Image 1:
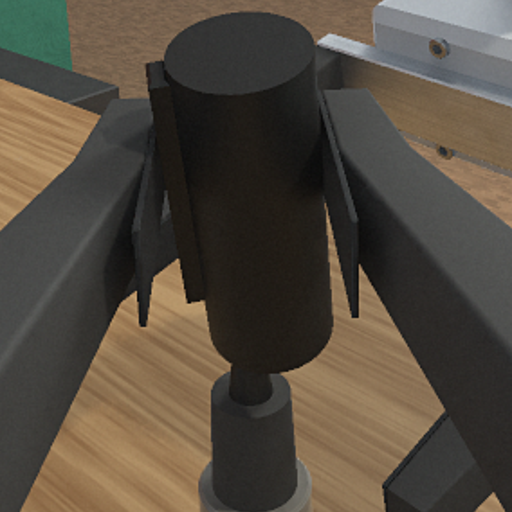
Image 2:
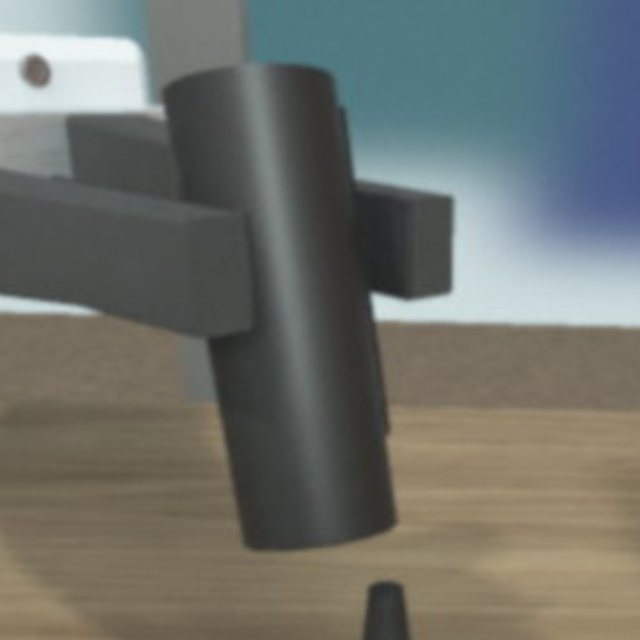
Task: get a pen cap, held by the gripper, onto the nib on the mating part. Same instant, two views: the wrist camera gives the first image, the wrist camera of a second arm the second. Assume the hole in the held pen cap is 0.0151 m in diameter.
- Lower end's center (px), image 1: x=271, y=323
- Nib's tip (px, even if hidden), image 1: x=248, y=328
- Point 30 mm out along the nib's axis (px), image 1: x=240, y=142
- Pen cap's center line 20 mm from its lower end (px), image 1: x=258, y=218
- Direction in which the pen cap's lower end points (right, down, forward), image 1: [0.10, 0.85, 0.52]
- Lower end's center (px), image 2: x=321, y=534
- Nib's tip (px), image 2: x=385, y=588
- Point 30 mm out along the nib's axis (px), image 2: x=382, y=317
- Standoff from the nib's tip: 0.0053 m
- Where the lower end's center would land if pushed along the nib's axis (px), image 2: x=323, y=577
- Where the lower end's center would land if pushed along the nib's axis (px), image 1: x=272, y=356
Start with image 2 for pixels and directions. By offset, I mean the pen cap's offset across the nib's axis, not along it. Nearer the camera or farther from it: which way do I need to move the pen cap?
Nearer the camera.
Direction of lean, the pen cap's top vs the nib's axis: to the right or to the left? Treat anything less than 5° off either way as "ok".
Left
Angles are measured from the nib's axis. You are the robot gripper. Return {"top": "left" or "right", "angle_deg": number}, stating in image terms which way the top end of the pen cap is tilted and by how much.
{"top": "left", "angle_deg": 7}
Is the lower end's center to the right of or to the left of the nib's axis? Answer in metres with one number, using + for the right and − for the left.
-0.0070
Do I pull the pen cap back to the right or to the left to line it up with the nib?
right
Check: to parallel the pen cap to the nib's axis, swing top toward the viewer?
Yes
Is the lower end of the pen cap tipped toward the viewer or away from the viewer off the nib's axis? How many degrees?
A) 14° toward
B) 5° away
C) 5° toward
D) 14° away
A
